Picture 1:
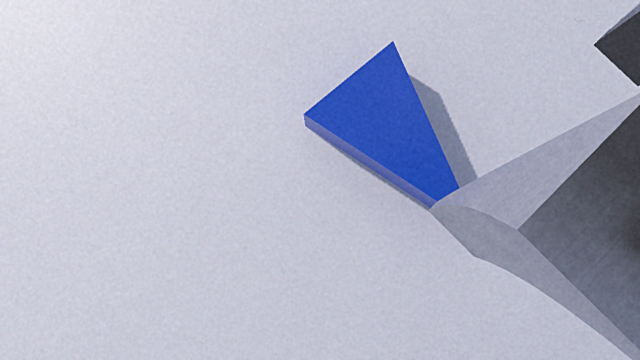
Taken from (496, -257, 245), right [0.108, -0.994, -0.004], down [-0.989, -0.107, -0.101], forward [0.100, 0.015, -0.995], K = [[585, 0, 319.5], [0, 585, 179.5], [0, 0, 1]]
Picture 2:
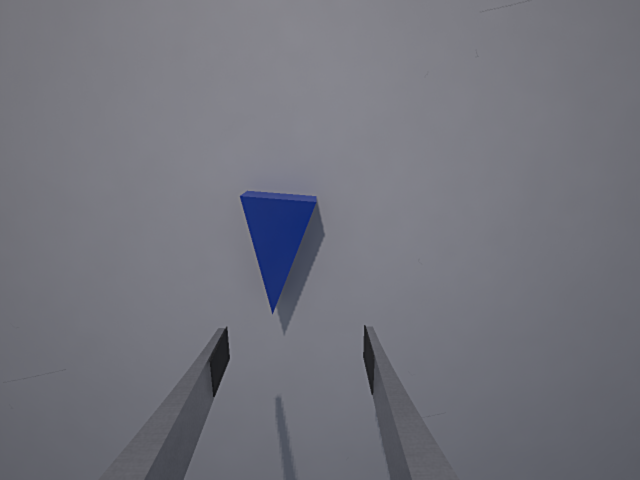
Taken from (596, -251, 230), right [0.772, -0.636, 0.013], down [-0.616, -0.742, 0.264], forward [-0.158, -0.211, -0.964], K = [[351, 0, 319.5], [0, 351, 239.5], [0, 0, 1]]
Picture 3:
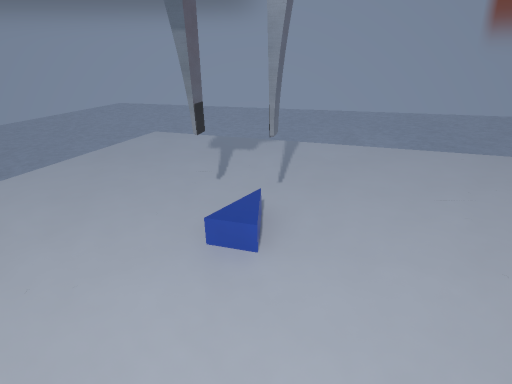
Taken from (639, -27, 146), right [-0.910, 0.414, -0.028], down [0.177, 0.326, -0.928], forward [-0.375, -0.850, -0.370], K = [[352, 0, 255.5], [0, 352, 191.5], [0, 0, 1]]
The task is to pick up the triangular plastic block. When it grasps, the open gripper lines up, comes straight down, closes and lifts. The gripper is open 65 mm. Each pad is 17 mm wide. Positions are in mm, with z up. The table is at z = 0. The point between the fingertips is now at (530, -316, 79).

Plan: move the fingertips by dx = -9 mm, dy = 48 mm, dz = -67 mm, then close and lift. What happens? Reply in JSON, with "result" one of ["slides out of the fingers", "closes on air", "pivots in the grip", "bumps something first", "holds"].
{"result": "bumps something first"}

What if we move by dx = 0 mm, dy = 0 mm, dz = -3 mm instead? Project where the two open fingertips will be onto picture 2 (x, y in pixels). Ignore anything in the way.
(230, 339) and (362, 337)

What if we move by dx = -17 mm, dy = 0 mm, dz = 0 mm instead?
(203, 362) and (336, 360)
